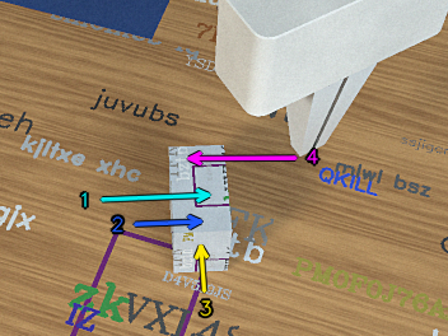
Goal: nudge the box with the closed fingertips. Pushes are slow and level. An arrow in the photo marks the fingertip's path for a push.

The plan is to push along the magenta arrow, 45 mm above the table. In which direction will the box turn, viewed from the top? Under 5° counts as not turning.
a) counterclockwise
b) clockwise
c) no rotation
a
